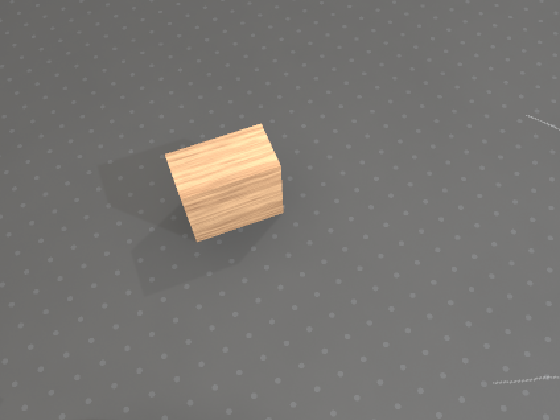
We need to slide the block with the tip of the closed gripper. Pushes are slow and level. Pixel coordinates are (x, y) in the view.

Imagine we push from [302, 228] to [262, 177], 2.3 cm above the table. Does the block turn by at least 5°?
Yes
